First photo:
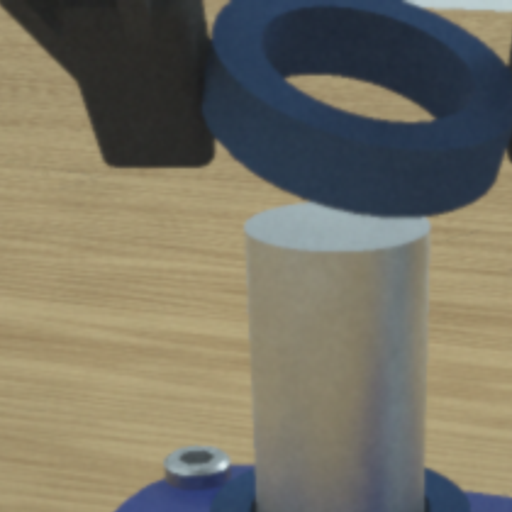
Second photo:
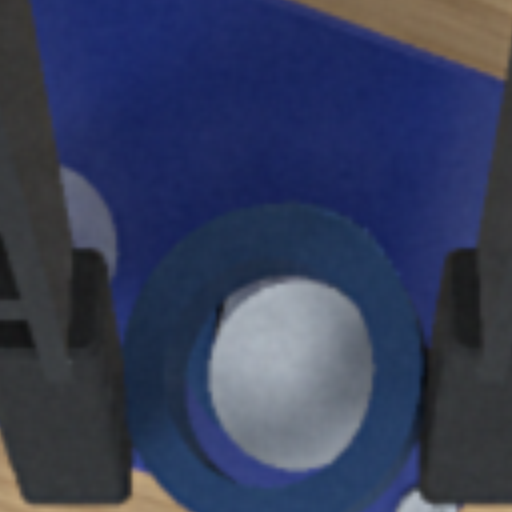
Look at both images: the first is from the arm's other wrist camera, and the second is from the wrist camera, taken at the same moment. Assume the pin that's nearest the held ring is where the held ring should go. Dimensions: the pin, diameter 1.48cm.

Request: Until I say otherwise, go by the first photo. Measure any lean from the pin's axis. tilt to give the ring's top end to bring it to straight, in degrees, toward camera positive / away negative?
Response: -18°

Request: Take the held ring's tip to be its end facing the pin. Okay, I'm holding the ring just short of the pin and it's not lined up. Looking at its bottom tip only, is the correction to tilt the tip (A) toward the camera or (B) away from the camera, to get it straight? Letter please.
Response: A

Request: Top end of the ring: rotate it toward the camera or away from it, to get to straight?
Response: Away

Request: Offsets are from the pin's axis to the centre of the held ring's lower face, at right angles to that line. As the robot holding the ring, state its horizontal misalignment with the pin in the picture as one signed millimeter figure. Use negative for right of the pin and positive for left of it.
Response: -1 mm

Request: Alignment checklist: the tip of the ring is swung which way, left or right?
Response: left

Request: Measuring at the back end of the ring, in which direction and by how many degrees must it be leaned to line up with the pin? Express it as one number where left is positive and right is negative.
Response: +12°
